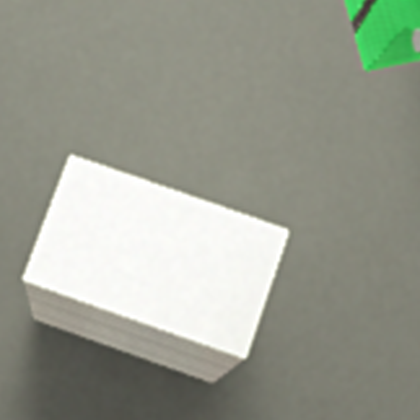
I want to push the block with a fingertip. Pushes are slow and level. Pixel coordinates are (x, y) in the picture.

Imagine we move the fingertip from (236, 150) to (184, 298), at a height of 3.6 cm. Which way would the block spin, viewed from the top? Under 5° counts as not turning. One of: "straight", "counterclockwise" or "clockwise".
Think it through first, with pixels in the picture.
In the picture, it goes mostly down.
The center of mass is at (147, 279).
The push's line passes right of the center of mass.
Pushing down, right of the center of mass, turns it clockwise.
Answer: clockwise
